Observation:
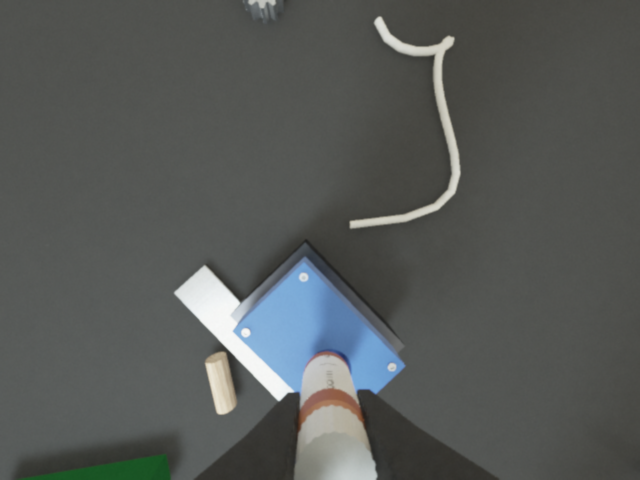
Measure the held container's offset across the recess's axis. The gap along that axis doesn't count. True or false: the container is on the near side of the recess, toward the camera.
True
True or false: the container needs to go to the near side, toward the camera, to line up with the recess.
False
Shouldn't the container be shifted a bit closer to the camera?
No
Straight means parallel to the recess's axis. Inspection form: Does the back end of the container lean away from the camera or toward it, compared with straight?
The back end leans 10.1° toward the camera.
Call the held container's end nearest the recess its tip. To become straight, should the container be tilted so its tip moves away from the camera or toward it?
It should be tilted so its tip moves toward the camera.
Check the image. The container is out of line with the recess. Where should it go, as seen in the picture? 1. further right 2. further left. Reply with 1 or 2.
1
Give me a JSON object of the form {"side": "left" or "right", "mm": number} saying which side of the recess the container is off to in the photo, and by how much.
{"side": "left", "mm": 2}
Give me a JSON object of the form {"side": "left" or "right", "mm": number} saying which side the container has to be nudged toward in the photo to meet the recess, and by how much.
{"side": "right", "mm": 2}
